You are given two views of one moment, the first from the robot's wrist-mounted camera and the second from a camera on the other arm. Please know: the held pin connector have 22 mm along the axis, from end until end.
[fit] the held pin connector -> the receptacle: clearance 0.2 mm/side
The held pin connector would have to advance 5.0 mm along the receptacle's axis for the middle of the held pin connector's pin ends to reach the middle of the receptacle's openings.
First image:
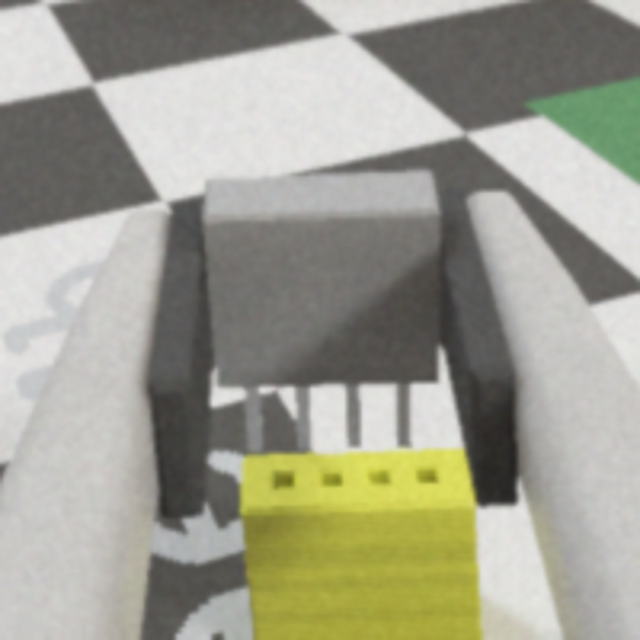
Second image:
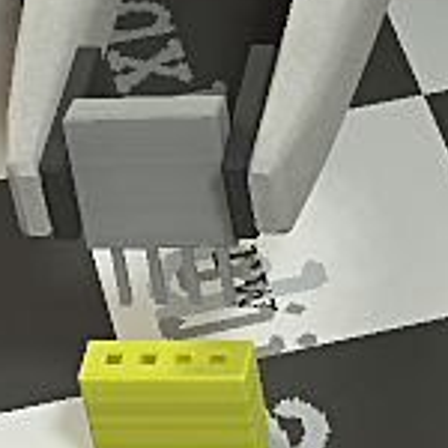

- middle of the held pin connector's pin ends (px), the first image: [329, 443]
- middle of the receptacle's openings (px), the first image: [355, 476]
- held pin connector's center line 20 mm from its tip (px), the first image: [319, 213]
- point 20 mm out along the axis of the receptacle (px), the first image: [337, 232]
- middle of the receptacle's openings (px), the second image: [165, 357]
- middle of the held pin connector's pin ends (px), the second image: [178, 302]
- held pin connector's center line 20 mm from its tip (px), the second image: [146, 121]
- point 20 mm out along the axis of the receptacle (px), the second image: [132, 196]
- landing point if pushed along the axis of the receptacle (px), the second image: [186, 340]
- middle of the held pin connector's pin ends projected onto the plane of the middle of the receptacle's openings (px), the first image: [334, 502]
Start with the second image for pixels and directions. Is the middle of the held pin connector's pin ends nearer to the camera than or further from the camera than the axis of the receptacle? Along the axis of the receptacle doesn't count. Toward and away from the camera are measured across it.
further
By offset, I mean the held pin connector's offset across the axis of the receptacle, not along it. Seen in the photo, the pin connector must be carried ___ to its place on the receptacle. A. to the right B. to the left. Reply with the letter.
B
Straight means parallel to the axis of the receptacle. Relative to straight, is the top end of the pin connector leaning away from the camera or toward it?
It leans 9 degrees away from the camera.
